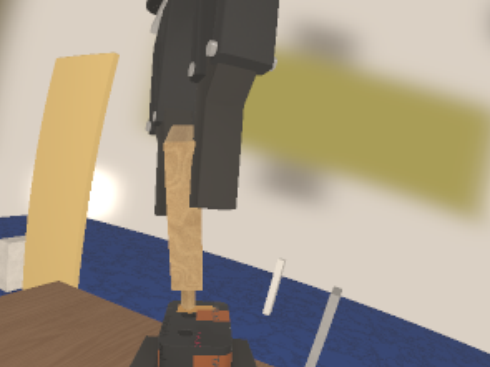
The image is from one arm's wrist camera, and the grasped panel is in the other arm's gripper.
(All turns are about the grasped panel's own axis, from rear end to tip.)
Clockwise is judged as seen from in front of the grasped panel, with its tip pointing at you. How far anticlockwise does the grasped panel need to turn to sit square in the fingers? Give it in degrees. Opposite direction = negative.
-21.3
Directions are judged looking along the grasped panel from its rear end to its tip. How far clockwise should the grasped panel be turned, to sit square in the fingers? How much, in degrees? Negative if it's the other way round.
-21.3
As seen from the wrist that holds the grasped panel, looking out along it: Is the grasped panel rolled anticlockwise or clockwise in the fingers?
Clockwise
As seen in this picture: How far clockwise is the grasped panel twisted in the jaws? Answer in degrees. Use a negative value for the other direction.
+21.3
